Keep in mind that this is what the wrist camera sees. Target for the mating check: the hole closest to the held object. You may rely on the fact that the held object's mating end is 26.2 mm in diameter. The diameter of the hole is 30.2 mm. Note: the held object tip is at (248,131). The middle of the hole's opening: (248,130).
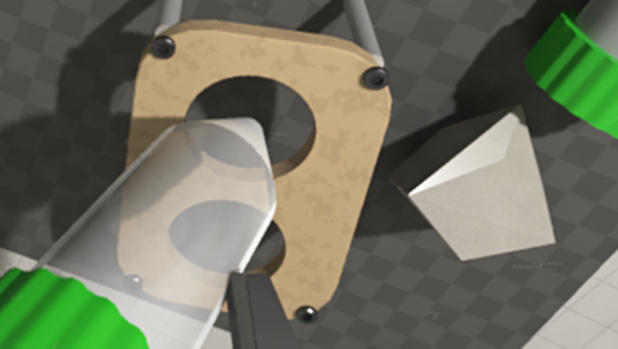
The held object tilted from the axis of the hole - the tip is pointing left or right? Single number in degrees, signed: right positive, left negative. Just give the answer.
+19

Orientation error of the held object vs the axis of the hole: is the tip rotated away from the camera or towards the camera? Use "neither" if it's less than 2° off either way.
away

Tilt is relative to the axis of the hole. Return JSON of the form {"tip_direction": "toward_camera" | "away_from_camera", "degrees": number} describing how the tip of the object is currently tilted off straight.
{"tip_direction": "away_from_camera", "degrees": 9}

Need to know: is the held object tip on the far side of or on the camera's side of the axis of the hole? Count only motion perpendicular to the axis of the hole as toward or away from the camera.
camera's side

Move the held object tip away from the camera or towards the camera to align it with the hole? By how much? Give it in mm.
away, 5.6 mm
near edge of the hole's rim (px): (247,75)
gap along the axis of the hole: 7.9 mm
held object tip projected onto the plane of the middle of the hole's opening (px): (247,110)
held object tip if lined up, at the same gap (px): (249,151)
